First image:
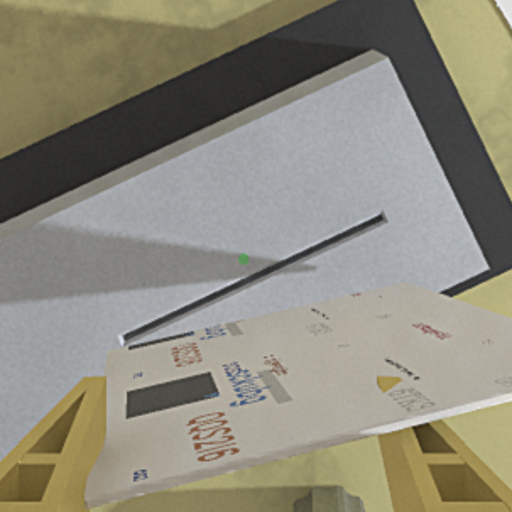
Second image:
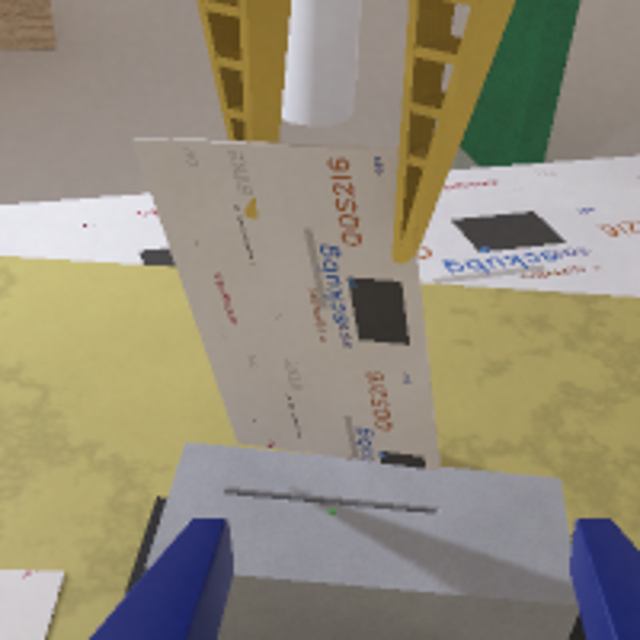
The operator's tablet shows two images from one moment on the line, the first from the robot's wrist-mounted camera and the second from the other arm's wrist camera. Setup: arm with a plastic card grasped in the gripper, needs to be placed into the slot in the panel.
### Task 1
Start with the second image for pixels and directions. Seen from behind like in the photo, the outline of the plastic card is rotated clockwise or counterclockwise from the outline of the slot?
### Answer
clockwise

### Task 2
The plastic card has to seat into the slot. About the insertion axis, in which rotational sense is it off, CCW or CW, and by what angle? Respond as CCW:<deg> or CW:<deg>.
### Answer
CW:14

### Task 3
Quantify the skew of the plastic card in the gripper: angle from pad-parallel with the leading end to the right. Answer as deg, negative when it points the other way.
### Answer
6

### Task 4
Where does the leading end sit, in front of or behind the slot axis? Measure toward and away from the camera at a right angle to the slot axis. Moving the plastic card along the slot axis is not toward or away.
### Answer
Behind

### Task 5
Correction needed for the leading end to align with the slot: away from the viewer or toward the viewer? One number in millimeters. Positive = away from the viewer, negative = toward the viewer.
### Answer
-4

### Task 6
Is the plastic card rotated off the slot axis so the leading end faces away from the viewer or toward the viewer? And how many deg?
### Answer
Away, 5°

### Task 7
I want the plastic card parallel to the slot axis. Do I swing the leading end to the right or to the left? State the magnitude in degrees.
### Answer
Left, 12°

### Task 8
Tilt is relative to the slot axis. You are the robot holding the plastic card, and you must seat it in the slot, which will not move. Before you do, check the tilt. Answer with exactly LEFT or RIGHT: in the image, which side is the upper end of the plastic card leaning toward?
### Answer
LEFT

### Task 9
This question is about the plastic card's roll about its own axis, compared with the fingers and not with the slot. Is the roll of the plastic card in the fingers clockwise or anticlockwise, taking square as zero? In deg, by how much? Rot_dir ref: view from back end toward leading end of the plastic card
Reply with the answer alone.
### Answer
Anticlockwise, 11°
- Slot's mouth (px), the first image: (252, 278)
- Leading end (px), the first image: (260, 318)
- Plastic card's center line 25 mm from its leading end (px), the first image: (280, 338)
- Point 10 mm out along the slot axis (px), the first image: (250, 293)
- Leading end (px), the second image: (336, 456)
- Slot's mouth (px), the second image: (332, 500)
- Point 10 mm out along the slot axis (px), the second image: (335, 473)
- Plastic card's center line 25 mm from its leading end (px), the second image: (319, 384)
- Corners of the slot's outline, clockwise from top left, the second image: (231, 489), (433, 508), (433, 512), (230, 493)
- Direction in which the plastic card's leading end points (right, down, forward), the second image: [0.10, 0.70, 0.70]
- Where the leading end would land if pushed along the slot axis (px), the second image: (333, 489)
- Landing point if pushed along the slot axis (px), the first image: (262, 298)

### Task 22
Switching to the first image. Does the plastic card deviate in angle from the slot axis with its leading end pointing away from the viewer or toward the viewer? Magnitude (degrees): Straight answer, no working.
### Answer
Away, 11°

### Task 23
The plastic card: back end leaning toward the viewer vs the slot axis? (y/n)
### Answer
Yes

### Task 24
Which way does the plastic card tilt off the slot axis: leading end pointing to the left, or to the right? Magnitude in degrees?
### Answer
Left, 7°

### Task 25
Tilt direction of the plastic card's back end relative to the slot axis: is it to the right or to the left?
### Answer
Right

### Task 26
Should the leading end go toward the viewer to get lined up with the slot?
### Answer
Yes

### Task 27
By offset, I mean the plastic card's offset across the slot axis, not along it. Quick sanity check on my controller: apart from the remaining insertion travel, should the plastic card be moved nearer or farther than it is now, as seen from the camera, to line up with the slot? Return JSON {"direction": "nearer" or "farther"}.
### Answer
{"direction": "nearer"}
